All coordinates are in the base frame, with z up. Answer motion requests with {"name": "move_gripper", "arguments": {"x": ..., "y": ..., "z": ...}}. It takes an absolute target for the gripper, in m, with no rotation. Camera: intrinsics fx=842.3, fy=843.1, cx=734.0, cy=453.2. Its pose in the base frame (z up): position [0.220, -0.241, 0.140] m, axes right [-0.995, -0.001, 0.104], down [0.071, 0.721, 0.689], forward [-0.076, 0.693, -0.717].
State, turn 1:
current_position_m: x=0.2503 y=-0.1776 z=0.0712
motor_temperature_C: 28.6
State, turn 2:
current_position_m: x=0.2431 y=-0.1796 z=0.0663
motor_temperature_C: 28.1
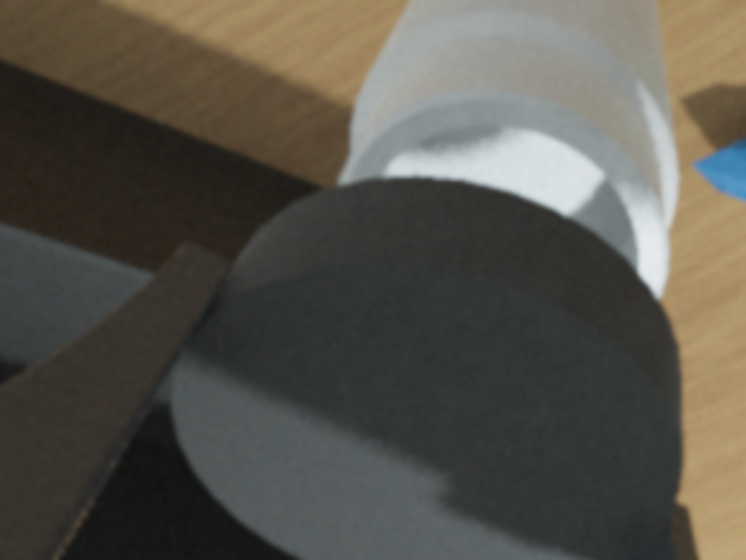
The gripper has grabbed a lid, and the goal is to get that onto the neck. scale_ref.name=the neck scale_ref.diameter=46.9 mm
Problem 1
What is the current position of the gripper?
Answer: x=0.2431 y=-0.1796 z=0.0663
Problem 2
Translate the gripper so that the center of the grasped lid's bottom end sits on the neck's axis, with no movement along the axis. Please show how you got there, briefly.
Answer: Now at x=0.2431 y=-0.1796 z=0.0663
Move by x=-0.0019 y=0.0016 z=0.0000
x: 0.2431 - 0.0019 = 0.2412
y: -0.1796 + 0.0016 = -0.1780
z: 0.0663 + 0.0000 = 0.0663
Final answer: {"name": "move_gripper", "arguments": {"x": 0.2412, "y": -0.1780, "z": 0.0663}}
